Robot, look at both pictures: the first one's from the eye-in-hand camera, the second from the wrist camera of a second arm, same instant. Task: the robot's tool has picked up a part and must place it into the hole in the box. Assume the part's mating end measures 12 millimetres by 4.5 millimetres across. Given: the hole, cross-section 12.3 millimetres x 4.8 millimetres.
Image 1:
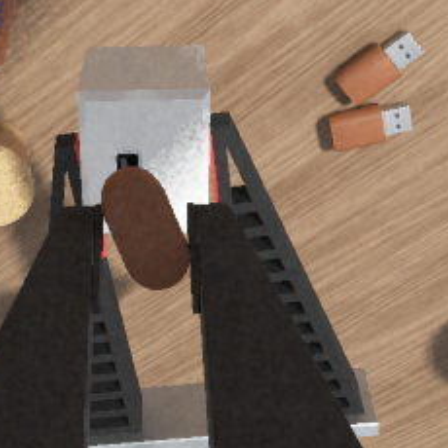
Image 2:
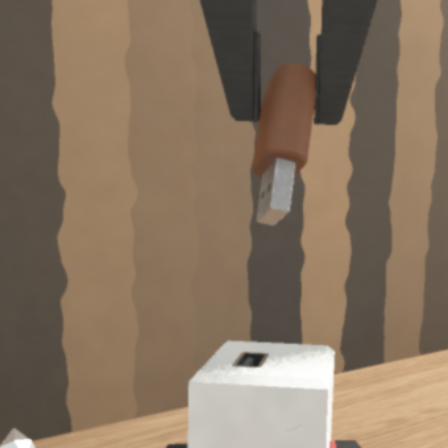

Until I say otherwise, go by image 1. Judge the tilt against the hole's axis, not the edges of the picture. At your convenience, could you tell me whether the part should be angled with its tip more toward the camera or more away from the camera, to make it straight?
Toward
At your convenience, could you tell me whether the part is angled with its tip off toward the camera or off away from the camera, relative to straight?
Away
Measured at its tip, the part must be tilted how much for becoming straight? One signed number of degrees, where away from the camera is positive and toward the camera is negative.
-21°
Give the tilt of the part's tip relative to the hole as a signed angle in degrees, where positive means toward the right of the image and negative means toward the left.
-2°
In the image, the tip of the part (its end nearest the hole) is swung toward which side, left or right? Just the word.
left
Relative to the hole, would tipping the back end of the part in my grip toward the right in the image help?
No
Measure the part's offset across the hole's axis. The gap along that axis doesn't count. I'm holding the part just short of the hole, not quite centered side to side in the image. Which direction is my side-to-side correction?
Leftward.
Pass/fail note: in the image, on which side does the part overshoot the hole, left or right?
Right
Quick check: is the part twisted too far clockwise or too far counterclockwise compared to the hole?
counterclockwise
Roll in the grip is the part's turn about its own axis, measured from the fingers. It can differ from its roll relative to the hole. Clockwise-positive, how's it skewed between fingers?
-22°
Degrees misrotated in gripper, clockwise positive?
-22°
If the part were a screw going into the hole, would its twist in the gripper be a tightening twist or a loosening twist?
It would be a loosening twist of 22 degrees.
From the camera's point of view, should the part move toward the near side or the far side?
Toward the far side.
